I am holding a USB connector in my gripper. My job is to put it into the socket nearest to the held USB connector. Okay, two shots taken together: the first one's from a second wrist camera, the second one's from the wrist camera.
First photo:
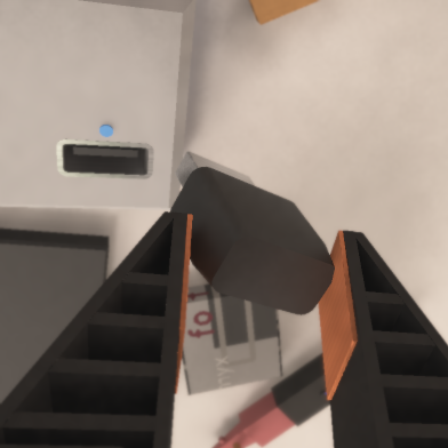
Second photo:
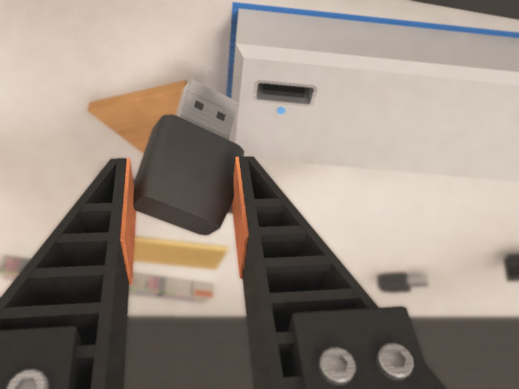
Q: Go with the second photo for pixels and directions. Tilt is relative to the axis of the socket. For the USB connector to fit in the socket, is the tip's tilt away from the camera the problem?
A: No

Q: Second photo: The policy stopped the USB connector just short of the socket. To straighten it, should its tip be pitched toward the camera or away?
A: Its tip should be pitched away from the camera.

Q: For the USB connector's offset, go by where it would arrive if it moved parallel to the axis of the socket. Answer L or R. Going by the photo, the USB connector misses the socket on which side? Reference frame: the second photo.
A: L

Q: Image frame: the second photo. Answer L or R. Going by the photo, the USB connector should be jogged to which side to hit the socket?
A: R

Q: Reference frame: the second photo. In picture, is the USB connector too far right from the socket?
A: No

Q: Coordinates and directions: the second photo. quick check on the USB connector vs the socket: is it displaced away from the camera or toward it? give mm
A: toward the camera, 0.9 mm

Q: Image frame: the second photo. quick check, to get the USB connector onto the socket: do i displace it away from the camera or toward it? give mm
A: away from the camera, 0.9 mm

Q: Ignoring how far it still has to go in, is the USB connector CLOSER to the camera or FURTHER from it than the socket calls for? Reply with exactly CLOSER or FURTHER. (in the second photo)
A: CLOSER

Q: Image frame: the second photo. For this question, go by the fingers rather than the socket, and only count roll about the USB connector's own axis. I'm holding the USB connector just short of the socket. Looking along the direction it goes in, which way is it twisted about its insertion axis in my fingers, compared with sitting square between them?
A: Clockwise

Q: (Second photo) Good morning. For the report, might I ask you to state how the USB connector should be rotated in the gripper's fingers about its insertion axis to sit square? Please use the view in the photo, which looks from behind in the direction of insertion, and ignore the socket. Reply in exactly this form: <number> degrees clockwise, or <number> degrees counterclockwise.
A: 23 degrees counterclockwise

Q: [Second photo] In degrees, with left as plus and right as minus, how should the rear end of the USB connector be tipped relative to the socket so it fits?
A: -8°

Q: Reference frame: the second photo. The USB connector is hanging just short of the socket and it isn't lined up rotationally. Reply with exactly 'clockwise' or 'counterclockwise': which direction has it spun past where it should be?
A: clockwise
